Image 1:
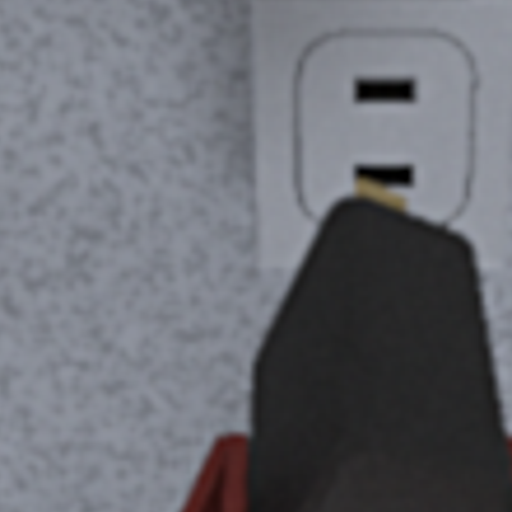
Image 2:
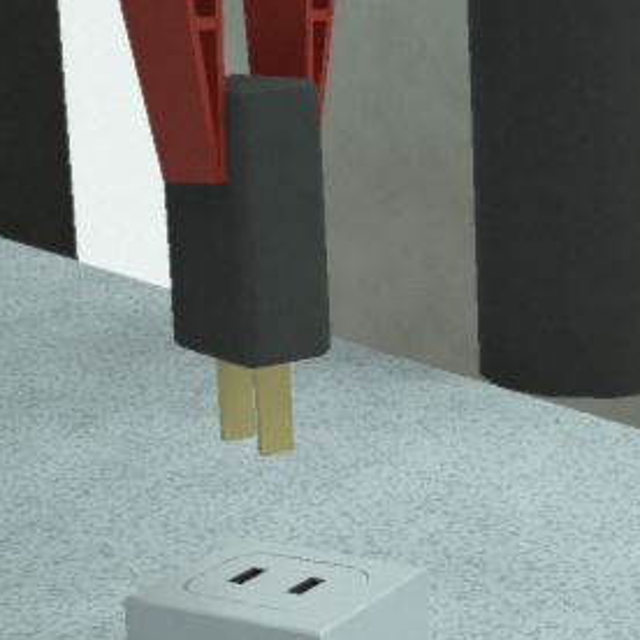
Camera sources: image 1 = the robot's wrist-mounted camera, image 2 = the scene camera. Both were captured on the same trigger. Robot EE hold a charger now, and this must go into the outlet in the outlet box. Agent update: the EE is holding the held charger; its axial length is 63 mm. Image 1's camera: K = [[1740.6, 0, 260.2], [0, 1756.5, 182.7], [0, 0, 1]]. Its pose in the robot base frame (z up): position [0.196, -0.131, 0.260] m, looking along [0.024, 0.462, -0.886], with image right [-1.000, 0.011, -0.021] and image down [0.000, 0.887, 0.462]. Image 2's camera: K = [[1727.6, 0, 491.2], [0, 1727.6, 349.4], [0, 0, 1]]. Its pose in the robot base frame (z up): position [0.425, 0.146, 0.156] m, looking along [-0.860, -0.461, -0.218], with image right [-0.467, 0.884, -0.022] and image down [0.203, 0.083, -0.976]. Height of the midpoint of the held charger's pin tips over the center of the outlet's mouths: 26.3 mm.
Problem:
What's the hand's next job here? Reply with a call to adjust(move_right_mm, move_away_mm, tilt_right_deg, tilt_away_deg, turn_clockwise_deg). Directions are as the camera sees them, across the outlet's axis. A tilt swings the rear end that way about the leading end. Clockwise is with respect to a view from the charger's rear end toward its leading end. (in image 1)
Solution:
adjust(4.4, -0.2, 0, 0, -24)

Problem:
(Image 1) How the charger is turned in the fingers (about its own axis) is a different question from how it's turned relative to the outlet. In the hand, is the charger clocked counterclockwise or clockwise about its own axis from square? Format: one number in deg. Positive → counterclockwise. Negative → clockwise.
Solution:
-24

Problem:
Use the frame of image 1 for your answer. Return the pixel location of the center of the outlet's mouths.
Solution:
(384, 133)

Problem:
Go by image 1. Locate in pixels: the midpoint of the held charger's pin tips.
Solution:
(357, 233)

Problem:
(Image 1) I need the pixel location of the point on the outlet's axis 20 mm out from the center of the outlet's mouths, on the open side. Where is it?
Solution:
(391, 204)

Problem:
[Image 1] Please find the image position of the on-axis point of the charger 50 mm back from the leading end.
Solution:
(370, 487)

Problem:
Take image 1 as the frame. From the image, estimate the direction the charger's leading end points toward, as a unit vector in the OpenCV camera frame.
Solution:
[0.02, -0.46, 0.89]

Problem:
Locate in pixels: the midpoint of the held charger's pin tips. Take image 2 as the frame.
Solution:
(257, 446)

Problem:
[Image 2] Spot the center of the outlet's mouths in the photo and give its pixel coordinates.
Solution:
(276, 580)

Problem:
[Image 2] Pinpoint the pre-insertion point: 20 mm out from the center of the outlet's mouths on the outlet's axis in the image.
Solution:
(270, 473)

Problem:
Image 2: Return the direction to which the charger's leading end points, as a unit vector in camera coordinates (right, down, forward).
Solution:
[0.03, 0.98, 0.22]

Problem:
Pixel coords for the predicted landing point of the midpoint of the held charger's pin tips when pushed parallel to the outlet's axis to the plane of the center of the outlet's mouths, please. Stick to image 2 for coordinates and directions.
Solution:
(264, 589)

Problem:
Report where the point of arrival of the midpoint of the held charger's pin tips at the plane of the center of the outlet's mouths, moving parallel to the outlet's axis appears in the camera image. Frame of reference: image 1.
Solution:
(352, 137)

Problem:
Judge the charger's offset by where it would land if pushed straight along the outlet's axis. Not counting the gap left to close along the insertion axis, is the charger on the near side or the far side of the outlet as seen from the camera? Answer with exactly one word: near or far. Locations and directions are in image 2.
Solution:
near

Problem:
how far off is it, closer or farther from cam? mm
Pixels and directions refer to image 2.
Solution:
closer, 4 mm
